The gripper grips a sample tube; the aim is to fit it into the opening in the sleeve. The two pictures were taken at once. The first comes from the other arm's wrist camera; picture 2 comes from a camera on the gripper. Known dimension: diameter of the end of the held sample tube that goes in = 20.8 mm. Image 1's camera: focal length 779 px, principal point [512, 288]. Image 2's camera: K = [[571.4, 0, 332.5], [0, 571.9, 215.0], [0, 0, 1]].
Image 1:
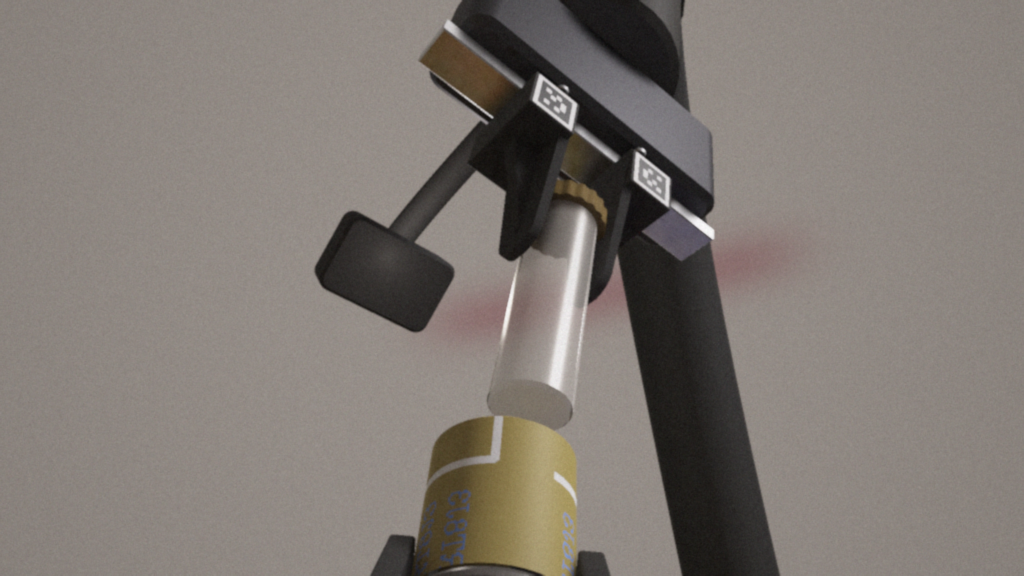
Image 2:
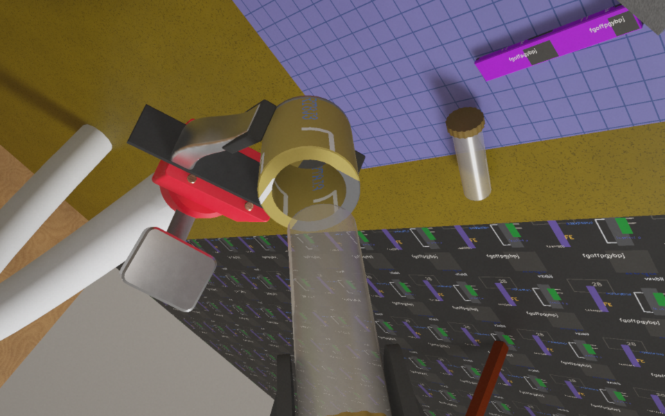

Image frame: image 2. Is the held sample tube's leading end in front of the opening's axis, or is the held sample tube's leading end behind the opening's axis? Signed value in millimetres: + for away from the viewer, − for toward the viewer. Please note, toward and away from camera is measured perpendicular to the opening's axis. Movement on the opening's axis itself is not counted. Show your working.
Image 2: tip at [321, 227], opening at [309, 191]
Image 1: tip at [529, 410], opening at [503, 460]
Let g be the gap along the axis, d the offset away from image 2's camera, and s the offset to the right in image 2
s ≈ 3.4 mm
In image 2 it looks 10.9 mm out along the axis: 0.56 g + 0.83 d - 0.01 s = 10.9
In image 1 it looks 12.0 mm out along the axis: 0.82 g + 0.47 d - 0.32 s = 12.0
Solving: g = 13.7 mm, d = 3.9 mm
So: 3.9
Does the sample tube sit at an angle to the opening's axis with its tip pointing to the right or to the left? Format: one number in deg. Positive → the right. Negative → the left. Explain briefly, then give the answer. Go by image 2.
Tip at [321, 227]
50 mm back along its center line: [339, 372]
If it were straight, that would be at [329, 360]
The difference has a component of 10.3 px to the right
At about 4.27 px/mm, that's 10.3 / 4.27 = 2.4 mm
Its rear end leans asin(2.4 / 50) = 3° that way, so its tip points to the left
So: -3
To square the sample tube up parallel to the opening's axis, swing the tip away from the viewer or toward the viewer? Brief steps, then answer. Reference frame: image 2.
Tip at [321, 227]
50 mm back along its center line: [339, 372]
If it were straight, that would be at [329, 360]
The difference has a component of 13.7 px away from the viewer
At about 2.75 px/mm, that's 13.7 / 2.75 = 5.0 mm
Its rear end leans asin(5.0 / 50) = 6° that way, so its tip points toward the viewer
So: away
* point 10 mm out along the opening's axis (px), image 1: [506, 424]
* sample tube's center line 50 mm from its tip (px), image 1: [554, 266]
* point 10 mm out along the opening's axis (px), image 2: [309, 210]
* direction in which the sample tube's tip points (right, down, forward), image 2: [-0.10, -0.67, 0.74]
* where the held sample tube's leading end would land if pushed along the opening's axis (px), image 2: [320, 201]
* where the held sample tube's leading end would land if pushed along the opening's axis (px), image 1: [526, 458]
